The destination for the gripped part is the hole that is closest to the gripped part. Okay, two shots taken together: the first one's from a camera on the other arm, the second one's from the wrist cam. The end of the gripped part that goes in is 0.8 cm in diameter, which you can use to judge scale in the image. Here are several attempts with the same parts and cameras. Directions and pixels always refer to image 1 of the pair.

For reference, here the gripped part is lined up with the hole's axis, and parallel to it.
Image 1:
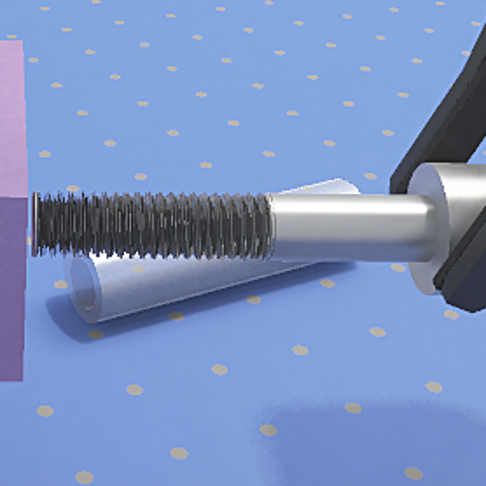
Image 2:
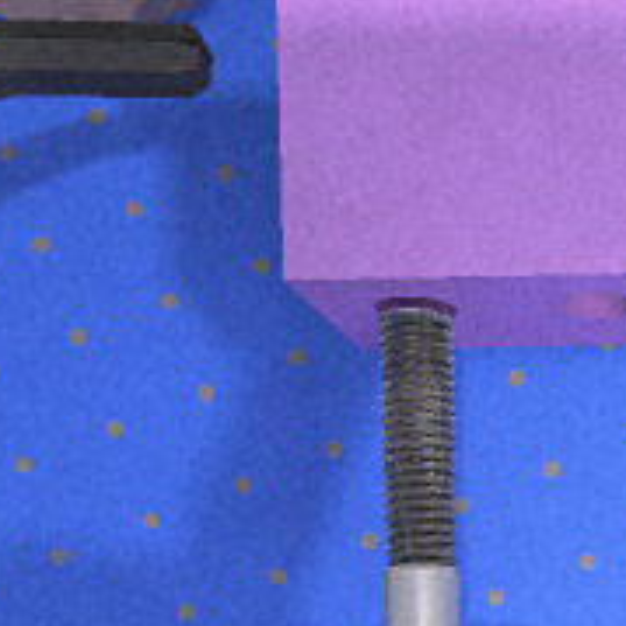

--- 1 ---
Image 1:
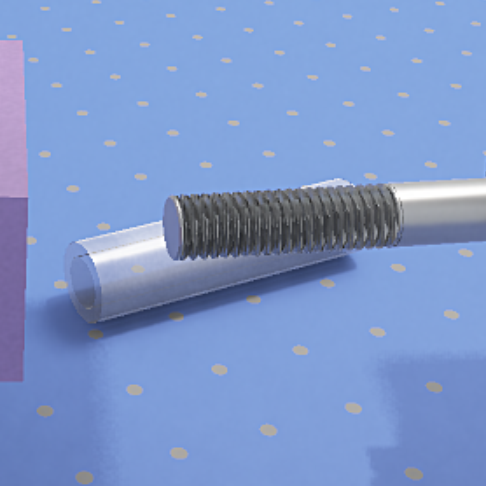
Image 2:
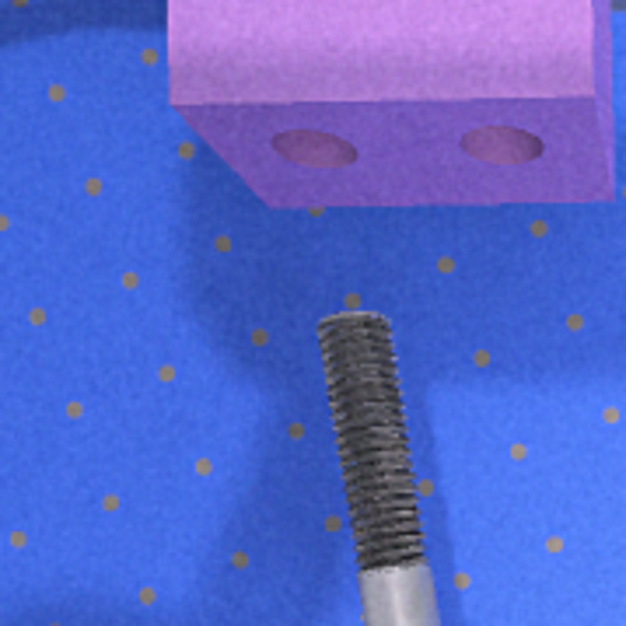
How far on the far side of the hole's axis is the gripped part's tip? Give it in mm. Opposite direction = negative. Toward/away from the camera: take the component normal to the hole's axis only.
3.7
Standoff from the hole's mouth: 17.3 mm

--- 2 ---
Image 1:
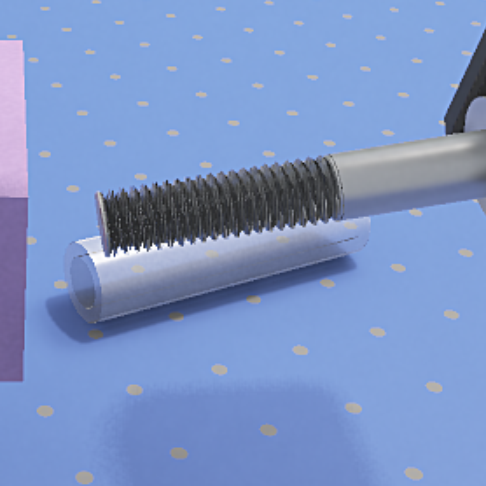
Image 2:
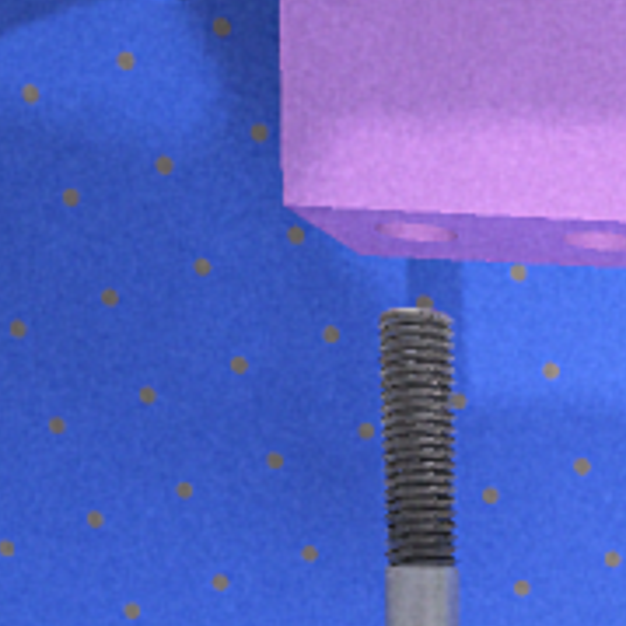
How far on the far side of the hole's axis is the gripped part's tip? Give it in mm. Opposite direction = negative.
0.0
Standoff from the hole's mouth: 8.6 mm

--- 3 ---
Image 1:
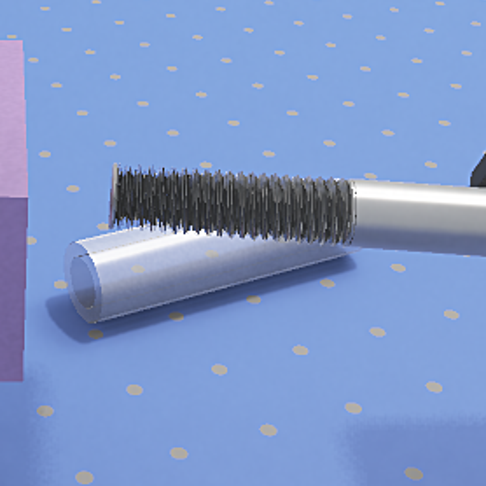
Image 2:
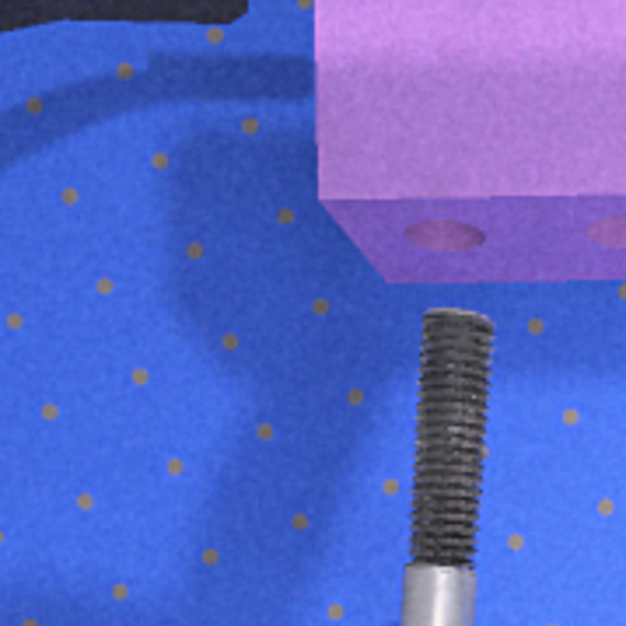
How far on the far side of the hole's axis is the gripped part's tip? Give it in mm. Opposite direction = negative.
0.3
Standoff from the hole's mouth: 9.9 mm
